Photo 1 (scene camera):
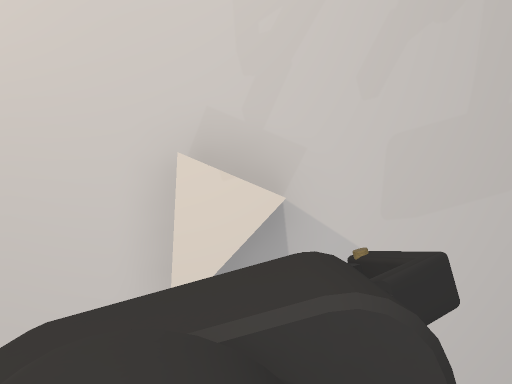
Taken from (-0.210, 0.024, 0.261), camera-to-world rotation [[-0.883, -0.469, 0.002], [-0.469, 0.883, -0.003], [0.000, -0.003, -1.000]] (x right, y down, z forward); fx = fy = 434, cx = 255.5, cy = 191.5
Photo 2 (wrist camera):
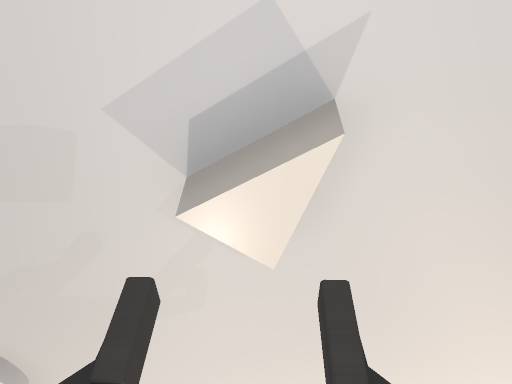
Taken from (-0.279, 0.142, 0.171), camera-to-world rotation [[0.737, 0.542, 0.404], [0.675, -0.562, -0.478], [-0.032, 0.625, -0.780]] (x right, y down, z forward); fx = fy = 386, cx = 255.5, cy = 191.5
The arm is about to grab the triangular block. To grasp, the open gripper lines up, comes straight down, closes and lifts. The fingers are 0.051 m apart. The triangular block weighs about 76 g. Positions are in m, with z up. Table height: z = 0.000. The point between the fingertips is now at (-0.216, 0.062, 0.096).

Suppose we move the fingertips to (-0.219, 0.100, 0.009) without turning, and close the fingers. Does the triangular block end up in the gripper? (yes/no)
no

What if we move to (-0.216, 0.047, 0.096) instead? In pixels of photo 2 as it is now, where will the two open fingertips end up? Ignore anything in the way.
(133, 309) and (284, 312)

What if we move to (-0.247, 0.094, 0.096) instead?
(125, 178) and (332, 179)

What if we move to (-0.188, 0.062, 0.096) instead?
(227, 326) and (374, 328)

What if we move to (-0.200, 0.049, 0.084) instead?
(181, 299) and (318, 302)

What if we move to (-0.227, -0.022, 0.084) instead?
(37, 342) and (153, 344)

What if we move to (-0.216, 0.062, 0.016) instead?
(195, 154) and (302, 154)

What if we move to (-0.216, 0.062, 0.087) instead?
(163, 269) and (316, 271)
